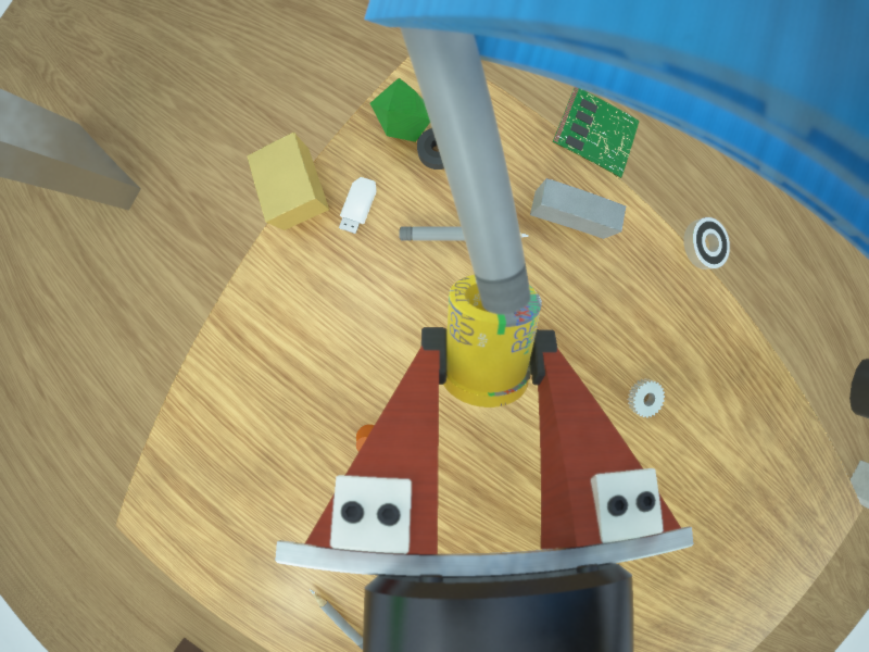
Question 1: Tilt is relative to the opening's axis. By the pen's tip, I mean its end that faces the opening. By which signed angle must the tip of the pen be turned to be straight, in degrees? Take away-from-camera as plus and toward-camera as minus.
-8°
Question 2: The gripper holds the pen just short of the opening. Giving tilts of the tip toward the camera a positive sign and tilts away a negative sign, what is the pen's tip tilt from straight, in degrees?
-8°
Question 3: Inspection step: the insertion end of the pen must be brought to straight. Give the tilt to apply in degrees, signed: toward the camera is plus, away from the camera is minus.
8°
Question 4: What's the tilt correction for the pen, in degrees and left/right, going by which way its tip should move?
16° left
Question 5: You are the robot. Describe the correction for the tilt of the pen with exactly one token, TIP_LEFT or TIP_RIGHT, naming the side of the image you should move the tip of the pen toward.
TIP_LEFT
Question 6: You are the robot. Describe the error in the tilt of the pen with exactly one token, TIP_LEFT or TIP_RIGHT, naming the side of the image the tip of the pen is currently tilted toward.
TIP_RIGHT
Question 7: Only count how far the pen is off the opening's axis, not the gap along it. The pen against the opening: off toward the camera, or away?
toward the camera
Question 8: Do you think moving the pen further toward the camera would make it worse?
Yes
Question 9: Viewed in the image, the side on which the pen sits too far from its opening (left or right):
Right
